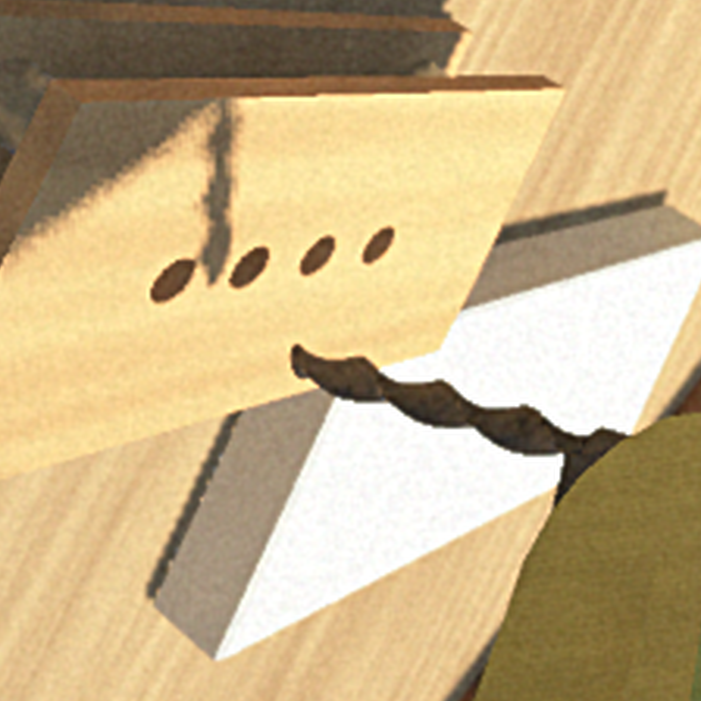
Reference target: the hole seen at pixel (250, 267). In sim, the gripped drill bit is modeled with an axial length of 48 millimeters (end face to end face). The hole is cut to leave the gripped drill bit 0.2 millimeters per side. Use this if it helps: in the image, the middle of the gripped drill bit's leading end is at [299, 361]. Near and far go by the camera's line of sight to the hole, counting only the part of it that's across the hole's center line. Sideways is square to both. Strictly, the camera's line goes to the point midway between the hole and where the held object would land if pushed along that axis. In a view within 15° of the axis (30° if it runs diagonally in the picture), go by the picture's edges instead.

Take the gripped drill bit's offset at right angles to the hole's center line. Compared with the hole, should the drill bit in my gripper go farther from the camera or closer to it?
It should go farther from the camera.
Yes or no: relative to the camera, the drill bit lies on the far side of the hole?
No
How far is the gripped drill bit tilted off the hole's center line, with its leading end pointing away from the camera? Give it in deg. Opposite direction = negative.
16.8
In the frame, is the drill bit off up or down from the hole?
down
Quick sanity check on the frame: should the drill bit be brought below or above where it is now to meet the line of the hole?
Above
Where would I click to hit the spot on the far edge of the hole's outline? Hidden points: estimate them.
[260, 275]
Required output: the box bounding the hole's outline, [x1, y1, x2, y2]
[230, 246, 270, 289]
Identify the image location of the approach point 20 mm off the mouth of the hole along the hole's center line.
[444, 412]
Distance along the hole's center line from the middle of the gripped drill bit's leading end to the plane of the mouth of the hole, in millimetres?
9 mm
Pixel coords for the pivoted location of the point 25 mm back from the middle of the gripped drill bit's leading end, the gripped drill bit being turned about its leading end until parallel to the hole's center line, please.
[563, 564]
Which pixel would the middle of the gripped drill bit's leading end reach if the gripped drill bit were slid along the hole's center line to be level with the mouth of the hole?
[216, 298]
